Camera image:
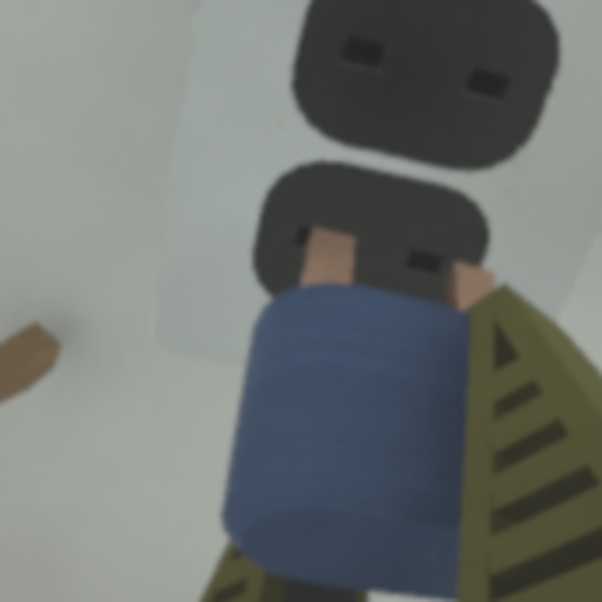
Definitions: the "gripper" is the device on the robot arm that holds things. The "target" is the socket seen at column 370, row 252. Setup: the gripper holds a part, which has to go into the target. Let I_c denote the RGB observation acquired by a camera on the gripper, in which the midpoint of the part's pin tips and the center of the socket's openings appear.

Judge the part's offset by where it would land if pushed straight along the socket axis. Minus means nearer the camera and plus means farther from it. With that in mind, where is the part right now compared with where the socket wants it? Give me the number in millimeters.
-17 mm

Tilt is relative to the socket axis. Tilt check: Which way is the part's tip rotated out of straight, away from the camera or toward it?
The tip is rotated 8° toward the camera.

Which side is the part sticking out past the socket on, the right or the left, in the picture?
right

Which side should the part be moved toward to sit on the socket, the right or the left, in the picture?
left

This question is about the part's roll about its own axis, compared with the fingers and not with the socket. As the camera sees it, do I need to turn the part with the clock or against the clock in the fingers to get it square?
with

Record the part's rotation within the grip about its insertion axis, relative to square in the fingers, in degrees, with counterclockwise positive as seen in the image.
+26°

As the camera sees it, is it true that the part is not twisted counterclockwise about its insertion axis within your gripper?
No

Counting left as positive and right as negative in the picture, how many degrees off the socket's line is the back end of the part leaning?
2°
